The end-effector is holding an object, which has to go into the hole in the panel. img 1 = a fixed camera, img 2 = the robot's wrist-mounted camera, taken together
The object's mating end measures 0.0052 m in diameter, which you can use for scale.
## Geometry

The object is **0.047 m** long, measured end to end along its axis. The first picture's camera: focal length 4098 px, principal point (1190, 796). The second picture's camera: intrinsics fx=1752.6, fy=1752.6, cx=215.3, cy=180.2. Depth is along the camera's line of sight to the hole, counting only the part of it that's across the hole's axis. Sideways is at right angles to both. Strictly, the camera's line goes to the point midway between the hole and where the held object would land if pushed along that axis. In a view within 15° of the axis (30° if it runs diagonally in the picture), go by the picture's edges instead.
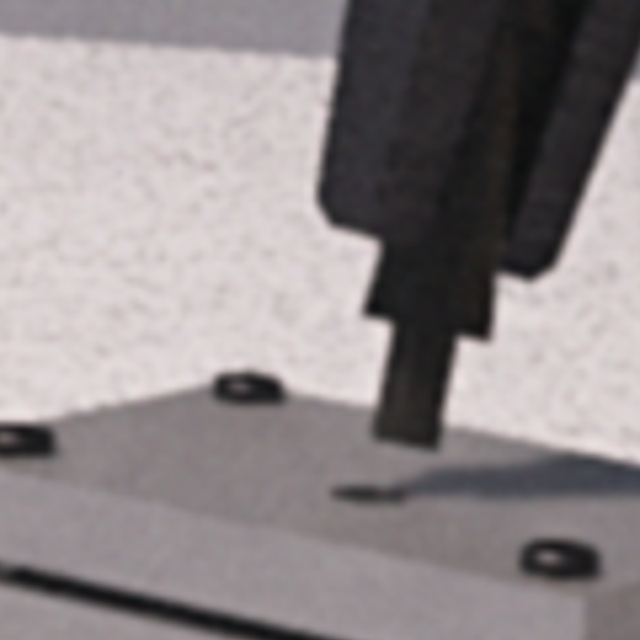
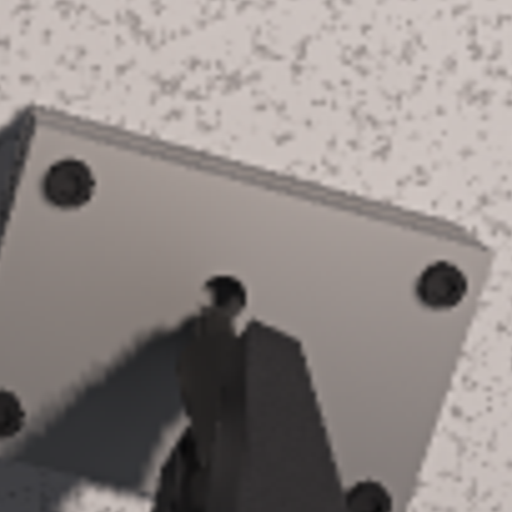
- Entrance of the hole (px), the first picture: (370, 495)
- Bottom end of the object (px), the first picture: (403, 446)
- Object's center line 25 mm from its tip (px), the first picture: (467, 119)
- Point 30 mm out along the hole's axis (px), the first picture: (392, 94)
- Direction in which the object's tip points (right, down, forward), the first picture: [-0.20, 0.98, 0.05]
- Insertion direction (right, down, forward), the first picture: [-0.11, 0.95, 0.28]
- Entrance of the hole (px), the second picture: (222, 298)
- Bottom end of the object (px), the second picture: (214, 330)
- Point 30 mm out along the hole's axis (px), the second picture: (267, 377)
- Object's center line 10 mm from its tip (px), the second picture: (220, 375)
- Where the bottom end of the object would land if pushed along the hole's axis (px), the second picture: (209, 321)
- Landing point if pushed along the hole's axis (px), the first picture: (401, 490)
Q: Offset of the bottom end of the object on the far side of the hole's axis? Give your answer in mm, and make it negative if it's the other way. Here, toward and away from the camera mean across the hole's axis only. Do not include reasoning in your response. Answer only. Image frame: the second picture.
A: 1.8
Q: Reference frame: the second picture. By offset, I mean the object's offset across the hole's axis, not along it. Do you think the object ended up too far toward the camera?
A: No
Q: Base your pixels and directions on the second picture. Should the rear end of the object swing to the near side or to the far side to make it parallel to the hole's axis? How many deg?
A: Near side, 10.8 degrees
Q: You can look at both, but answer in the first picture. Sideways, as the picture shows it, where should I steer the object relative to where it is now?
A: Further left
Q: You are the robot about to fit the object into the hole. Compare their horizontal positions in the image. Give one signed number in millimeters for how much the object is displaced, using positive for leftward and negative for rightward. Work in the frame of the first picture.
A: -2.2 mm
